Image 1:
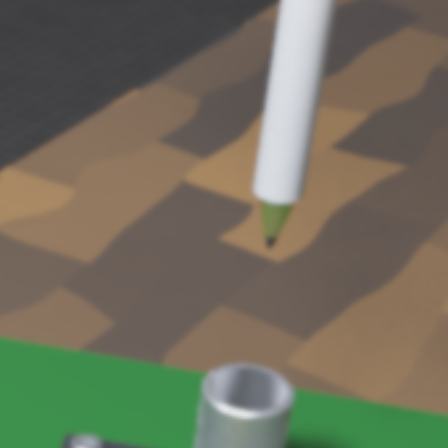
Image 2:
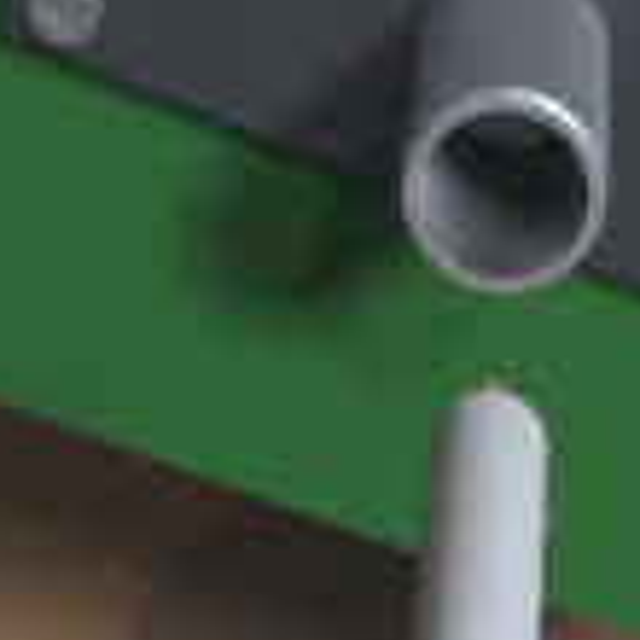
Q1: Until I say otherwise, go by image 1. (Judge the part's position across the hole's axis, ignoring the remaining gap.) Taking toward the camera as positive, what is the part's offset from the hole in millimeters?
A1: -0.9 mm
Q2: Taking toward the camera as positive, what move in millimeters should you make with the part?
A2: 0.9 mm
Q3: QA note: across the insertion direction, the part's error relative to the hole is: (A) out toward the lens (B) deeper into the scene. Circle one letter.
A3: B
